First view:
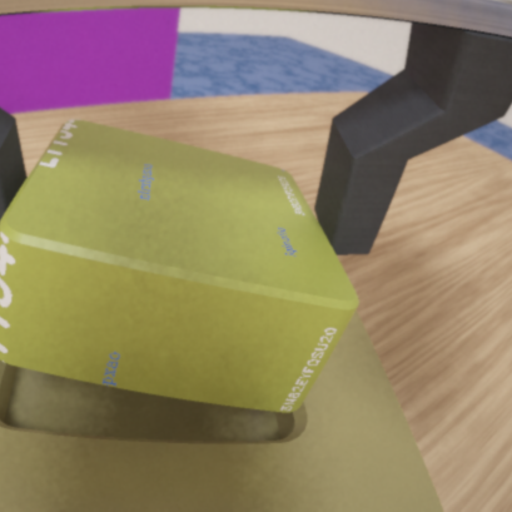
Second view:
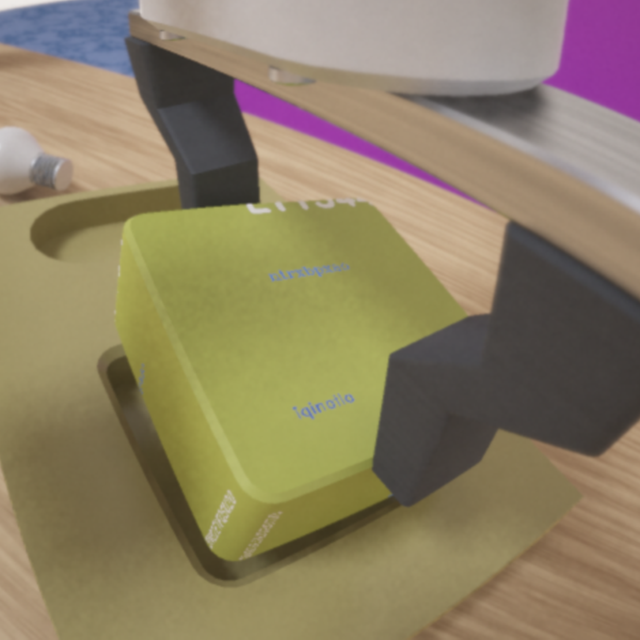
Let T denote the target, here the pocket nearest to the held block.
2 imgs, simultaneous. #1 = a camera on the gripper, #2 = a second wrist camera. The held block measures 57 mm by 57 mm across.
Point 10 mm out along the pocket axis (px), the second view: (283, 380)
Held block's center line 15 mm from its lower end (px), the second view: (310, 344)
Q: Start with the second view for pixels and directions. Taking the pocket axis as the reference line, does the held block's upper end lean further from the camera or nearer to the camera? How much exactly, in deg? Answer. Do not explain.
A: 4° nearer
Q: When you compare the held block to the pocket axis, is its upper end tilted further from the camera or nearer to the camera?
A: Nearer
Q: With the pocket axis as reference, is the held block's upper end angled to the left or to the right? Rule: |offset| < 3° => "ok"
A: Right
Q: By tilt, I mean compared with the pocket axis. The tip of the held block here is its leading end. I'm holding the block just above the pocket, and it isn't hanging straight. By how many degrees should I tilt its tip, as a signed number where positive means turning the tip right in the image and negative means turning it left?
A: 7°
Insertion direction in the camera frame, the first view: [-0.11, 0.87, 0.49]
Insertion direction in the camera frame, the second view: [-0.19, 0.76, 0.62]
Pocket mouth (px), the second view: (275, 412)
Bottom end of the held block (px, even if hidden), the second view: (287, 391)
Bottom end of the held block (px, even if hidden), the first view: (154, 298)
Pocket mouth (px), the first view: (148, 325)
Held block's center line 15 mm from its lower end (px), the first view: (171, 239)
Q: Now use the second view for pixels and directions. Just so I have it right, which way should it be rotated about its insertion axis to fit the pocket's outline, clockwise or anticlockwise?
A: Anticlockwise
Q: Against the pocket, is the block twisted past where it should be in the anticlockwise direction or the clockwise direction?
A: clockwise
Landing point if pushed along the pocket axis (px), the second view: (281, 413)
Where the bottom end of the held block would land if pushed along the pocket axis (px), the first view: (151, 322)
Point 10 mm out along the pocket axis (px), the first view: (151, 290)
